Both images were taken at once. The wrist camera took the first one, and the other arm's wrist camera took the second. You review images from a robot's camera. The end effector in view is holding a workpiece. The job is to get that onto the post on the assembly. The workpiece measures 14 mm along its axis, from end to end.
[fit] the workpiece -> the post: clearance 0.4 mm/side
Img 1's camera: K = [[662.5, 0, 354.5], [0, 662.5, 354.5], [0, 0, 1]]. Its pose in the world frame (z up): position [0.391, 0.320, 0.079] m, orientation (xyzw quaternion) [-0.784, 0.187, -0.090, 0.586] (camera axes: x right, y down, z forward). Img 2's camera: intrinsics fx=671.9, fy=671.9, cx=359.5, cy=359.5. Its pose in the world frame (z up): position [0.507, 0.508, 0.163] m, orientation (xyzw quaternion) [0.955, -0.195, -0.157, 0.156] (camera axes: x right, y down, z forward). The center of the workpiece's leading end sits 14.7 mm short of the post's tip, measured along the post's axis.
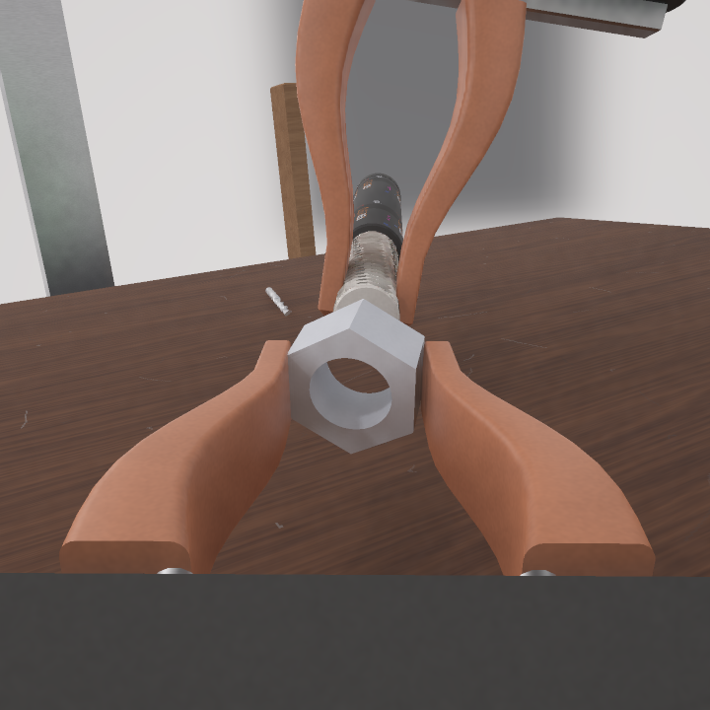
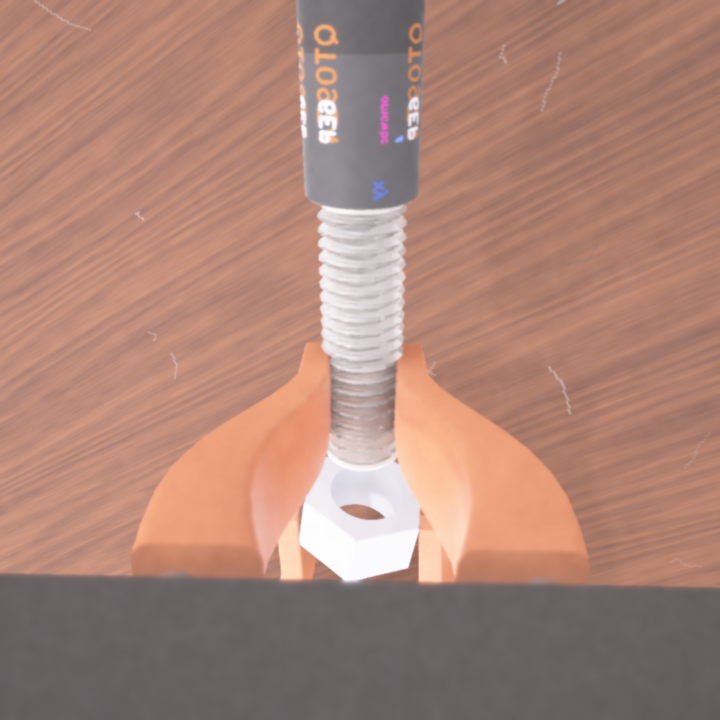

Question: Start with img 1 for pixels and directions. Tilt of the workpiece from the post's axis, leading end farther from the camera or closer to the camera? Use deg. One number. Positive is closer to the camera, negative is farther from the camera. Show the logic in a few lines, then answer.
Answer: If it were straight, the workpiece would be seen about 24° from end-on
It's seen about 32° from end-on
Its tail end leans 32 - 24 = 8° farther from the camera, so its leading end points closer to the camera
=> 8
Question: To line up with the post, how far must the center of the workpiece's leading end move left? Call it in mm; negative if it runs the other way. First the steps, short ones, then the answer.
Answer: Leading end at (363, 360), post at (366, 317)
Gap along the axis ≈ 14.7 mm
Pushed straight on, it lands at (366, 334)
Its miss has a component of 1.6 px right
Scale that way ≈ 4.28 px/mm
Offset = 1.6 / 4.28 = 0.4 mm
=> 0.4
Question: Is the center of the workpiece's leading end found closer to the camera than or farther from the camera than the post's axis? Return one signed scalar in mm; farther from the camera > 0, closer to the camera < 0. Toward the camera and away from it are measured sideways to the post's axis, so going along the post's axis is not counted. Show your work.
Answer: Img 1: leading end at (363, 360), post at (366, 317)
Img 2: leading end at (366, 491), post at (363, 449)
Let g be the gap along the axis, d the offset away from img 1's camera, and s the offset to the right in img 1
s ≈ 0.4 mm
In img 1 it looks 9.2 mm out along the axis: 0.35 g + 0.94 d = 9.2
In img 2 it looks 9.5 mm out along the axis: 0.81 g - 0.58 d + 0.05 s = 9.5
Solving: g = 14.8 mm, d = 4.3 mm
=> 4.3
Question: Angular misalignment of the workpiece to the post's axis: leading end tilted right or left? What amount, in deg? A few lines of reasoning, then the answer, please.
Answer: Leading end at (363, 360)
10 mm back along its center line: (354, 385)
If it were straight, that would be at (362, 380)
The difference has a component of 7.7 px left
At about 4.96 px/mm, that's 7.7 / 4.96 = 1.6 mm
Its tail end leans asin(1.6 / 10) = 9° that way, so its leading end points right
=> 9 deg right
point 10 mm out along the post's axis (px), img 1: (364, 333)
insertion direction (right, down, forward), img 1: [0.05, -0.40, 0.91]
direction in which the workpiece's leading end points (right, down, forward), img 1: [0.21, -0.49, 0.84]
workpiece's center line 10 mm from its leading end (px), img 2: (360, 520)
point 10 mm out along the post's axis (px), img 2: (363, 487)
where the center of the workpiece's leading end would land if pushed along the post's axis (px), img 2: (366, 438)
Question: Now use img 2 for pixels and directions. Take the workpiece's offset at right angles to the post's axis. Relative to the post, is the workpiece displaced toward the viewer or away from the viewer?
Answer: Away from the viewer
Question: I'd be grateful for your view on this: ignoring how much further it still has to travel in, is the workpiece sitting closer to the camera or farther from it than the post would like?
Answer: farther
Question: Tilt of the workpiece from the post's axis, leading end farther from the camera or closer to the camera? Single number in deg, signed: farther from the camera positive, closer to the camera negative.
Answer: -8
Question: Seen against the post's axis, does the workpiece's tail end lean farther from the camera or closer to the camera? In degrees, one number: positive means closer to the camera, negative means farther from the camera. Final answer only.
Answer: -8
